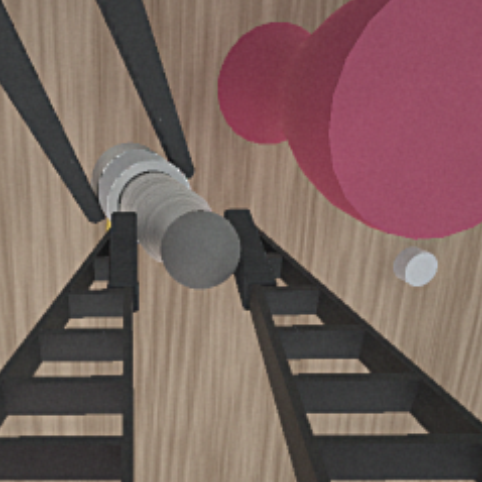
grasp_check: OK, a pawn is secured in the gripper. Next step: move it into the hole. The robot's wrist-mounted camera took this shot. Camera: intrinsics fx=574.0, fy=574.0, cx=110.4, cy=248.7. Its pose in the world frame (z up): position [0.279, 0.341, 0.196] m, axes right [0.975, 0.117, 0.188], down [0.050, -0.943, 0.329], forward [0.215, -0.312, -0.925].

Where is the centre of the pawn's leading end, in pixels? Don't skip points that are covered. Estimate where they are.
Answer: x=152, y=205
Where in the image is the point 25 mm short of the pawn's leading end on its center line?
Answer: x=175, y=226
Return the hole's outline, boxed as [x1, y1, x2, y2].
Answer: [117, 170, 182, 235]
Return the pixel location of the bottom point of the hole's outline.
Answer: x=149, y=235
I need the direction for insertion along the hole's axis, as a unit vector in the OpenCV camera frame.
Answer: [-0.20, -0.35, 0.92]
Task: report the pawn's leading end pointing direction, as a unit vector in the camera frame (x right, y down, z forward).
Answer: [-0.18, -0.30, 0.94]
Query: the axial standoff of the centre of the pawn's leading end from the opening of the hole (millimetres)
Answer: 2.3 mm
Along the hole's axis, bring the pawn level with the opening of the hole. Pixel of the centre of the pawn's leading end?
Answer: x=150, y=203
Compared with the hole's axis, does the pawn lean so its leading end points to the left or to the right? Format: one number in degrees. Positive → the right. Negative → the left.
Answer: +1
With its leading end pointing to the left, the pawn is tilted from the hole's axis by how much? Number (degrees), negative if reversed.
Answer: -1
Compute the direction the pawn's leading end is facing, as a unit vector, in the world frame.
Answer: [0.01, -0.03, -1.00]
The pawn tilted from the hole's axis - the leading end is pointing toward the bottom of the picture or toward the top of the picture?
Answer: down
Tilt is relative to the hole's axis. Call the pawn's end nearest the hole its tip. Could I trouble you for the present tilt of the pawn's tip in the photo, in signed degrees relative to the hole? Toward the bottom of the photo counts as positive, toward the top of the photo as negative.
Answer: +3°
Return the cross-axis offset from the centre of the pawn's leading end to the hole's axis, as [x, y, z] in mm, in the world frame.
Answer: [-0.1, 0.0, 0.0]
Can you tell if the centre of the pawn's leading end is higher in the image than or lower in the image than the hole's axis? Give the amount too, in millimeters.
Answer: 0.0 mm
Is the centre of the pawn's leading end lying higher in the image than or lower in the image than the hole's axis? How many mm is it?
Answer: 0.0 mm
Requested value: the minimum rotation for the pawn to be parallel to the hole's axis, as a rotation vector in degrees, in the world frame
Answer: [3, 2, 0]
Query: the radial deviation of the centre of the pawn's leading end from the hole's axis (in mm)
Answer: 0.1 mm
